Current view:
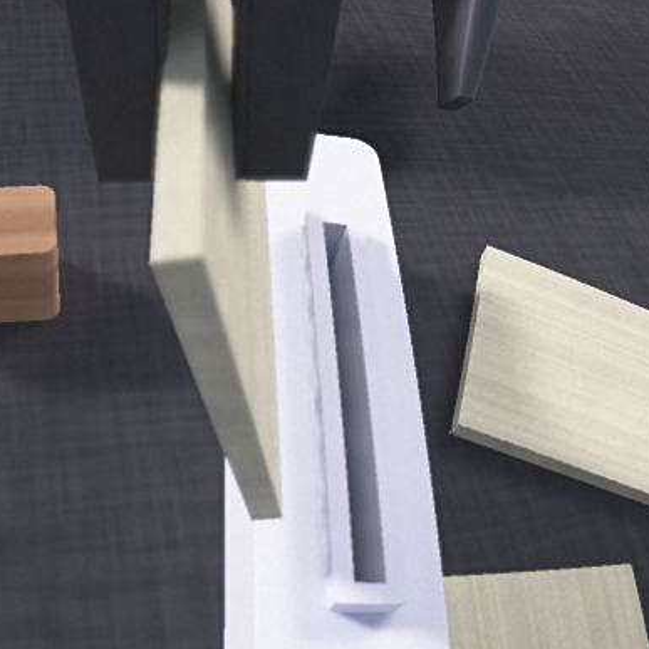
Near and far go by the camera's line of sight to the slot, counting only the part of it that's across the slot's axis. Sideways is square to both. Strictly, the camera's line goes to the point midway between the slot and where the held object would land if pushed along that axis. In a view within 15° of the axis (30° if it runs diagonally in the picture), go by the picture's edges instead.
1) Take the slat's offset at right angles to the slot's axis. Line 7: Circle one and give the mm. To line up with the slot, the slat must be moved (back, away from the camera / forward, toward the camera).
Forward, toward the camera, 0.9 mm

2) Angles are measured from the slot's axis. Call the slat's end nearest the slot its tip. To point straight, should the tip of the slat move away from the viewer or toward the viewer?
toward

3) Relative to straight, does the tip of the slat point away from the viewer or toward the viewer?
away

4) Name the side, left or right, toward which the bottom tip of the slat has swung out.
right

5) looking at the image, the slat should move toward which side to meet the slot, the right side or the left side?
the right side

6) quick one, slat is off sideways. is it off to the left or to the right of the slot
to the left

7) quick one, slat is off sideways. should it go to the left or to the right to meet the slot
to the right
